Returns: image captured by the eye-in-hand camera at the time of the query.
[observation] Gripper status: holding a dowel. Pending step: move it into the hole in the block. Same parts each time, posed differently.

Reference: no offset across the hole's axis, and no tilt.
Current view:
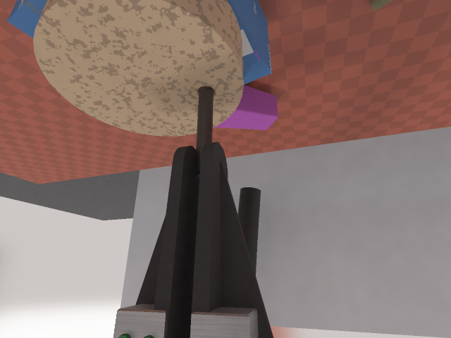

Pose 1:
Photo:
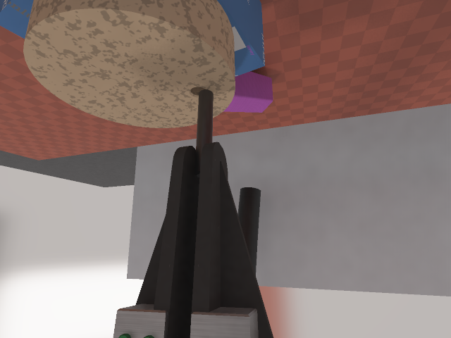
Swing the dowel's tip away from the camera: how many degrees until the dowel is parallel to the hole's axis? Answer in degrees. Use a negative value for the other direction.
-8
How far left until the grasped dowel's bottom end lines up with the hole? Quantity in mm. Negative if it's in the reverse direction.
3.6
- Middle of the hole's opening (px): (198, 92)
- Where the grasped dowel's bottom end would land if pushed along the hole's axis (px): (206, 90)
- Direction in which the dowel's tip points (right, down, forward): [0.00, -0.92, 0.38]

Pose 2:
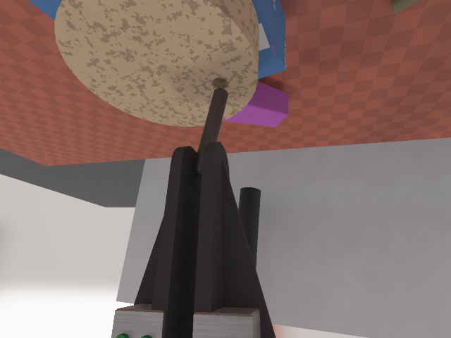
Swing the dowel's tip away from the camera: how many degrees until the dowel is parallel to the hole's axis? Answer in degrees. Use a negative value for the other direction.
2
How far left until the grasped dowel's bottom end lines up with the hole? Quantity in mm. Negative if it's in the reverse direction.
1.1
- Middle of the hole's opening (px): (219, 84)
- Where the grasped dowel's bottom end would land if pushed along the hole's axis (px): (222, 83)
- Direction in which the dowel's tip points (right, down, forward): [0.21, -0.92, 0.33]
